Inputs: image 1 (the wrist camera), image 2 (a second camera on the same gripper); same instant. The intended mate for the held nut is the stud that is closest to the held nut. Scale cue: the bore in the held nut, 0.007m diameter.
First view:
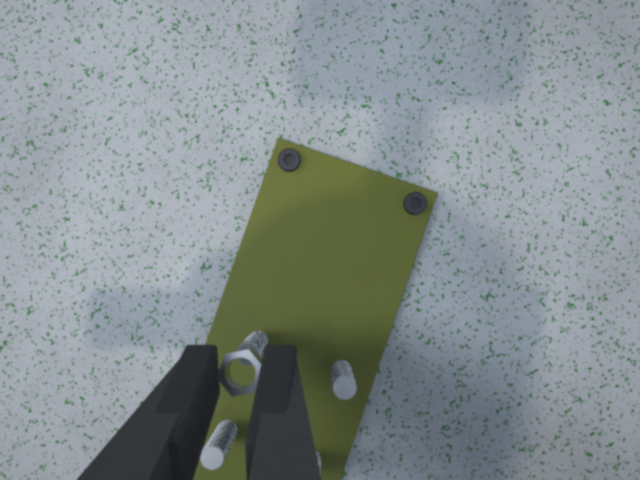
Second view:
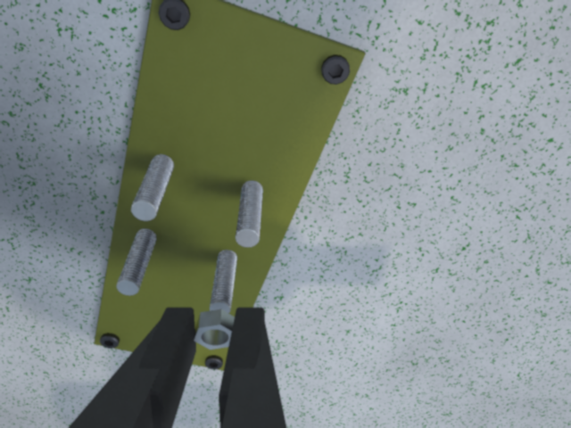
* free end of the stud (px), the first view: (248, 354)
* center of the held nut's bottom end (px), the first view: (244, 370)
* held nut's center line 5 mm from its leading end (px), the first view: (240, 373)
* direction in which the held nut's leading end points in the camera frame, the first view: [0.05, 0.12, 0.99]
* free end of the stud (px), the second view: (219, 309)
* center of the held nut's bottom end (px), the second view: (216, 320)
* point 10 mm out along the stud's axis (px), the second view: (215, 338)
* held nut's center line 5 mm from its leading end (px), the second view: (215, 337)
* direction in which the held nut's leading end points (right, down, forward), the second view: [-0.05, -0.65, 0.76]
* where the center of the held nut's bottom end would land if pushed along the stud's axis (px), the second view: (219, 302)
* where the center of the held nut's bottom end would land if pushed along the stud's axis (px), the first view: (248, 365)

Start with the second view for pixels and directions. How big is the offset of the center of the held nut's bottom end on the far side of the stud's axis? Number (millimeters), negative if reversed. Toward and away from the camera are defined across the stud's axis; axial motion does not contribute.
-2.6

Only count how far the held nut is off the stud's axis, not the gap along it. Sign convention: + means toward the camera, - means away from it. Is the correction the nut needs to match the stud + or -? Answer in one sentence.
The correction is -.

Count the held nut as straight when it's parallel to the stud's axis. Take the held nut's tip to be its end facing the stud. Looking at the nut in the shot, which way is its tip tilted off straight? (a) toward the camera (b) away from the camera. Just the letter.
a

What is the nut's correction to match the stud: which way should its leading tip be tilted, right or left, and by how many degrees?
Right, 3 degrees
